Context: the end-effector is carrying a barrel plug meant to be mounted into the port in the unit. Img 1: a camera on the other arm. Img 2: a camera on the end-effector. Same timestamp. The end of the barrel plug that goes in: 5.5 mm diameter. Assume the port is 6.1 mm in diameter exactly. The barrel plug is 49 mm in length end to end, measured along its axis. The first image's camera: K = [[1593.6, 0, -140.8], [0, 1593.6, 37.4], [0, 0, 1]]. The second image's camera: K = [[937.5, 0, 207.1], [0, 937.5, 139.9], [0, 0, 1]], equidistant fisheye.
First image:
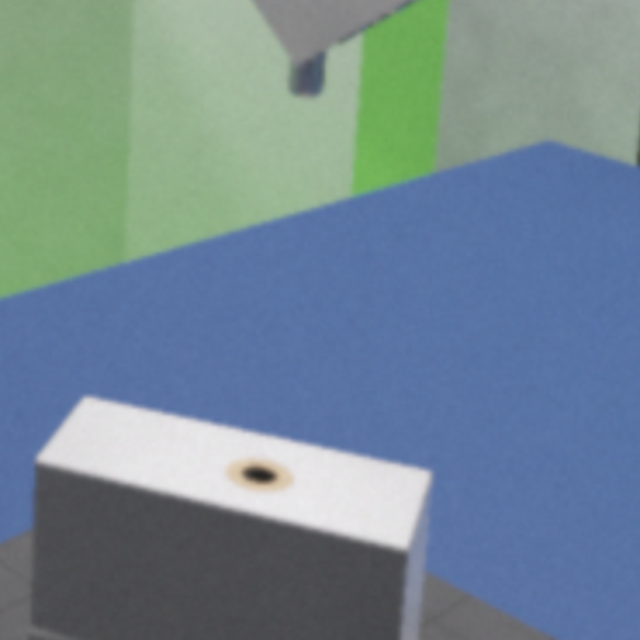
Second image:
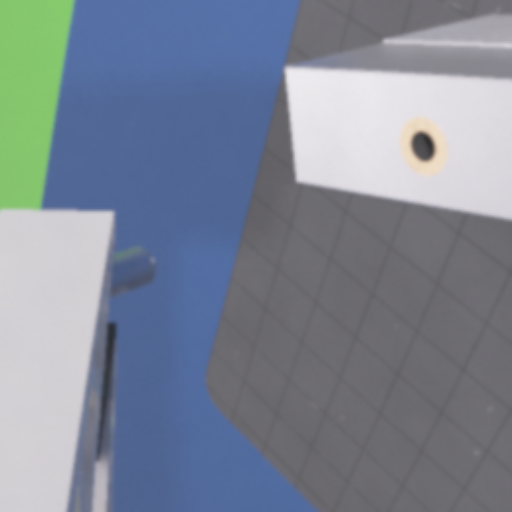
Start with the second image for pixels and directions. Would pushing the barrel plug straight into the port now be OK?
Not yet. Move the barrel plug 1.9 mm up in the image and 3.2 mm away from the camera. Then slide it straight in.
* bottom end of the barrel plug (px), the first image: [305, 94]
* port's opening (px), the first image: [259, 475]
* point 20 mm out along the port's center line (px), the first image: [265, 365]
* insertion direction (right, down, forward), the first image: [0.01, 0.97, 0.26]
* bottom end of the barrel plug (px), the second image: [147, 263]
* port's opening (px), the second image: [423, 146]
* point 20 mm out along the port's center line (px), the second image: [353, 173]
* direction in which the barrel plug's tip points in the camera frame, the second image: [0.77, -0.21, 0.61]
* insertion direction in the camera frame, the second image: [0.76, -0.23, 0.61]
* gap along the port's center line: 67.1 mm
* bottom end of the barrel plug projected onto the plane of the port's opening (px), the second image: [438, 151]
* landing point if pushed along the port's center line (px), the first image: [280, 481]
